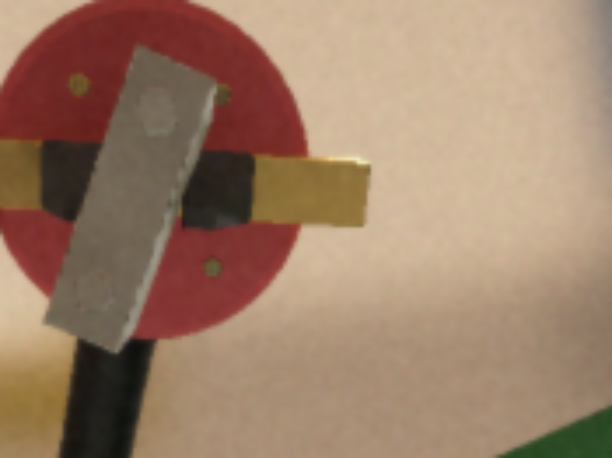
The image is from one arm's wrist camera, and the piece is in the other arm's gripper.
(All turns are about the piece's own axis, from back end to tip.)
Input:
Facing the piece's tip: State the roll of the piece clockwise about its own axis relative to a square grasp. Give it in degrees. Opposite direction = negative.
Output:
19
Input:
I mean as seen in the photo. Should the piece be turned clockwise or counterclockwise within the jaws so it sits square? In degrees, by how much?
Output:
counterclockwise, 19°
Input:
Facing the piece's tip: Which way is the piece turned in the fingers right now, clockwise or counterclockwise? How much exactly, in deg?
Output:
clockwise, 19°
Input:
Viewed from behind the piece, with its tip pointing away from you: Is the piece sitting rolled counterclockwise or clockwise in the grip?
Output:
counterclockwise
